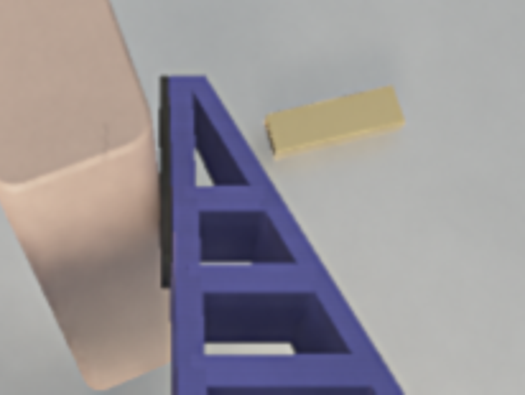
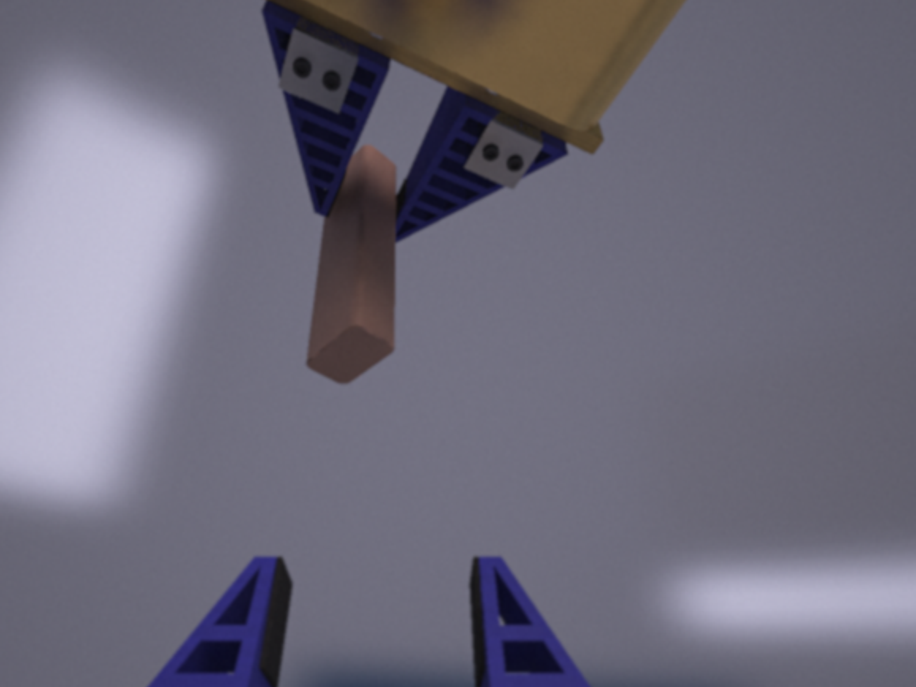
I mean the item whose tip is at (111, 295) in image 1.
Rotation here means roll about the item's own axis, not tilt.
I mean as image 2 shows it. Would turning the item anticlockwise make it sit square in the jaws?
Yes
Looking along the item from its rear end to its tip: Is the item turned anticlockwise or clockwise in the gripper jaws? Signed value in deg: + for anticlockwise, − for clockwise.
19
